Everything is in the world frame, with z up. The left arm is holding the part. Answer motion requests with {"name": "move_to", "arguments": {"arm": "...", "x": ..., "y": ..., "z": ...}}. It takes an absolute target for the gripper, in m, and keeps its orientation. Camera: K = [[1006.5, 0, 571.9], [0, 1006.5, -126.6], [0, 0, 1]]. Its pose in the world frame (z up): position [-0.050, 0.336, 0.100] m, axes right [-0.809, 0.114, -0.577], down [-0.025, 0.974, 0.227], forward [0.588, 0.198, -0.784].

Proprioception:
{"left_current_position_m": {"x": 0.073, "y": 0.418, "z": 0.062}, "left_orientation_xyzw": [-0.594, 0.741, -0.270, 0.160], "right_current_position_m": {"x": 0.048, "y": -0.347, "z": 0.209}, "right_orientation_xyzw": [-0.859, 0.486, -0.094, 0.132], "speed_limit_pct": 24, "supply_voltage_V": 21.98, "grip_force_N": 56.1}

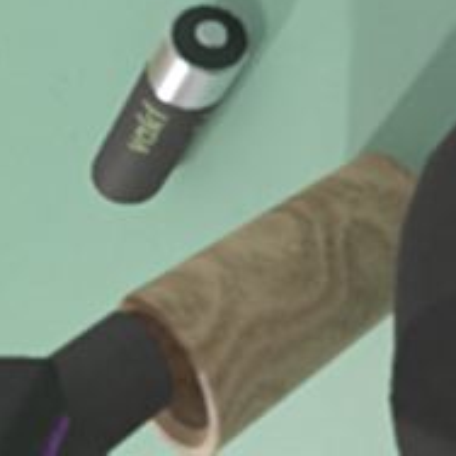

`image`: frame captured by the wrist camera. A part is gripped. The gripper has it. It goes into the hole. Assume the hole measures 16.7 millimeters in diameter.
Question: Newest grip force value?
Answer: 56.1 N

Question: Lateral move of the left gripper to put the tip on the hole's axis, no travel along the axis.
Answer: {"name": "move_to", "arguments": {"arm": "left", "x": 0.071, "y": 0.421, "z": 0.062}}
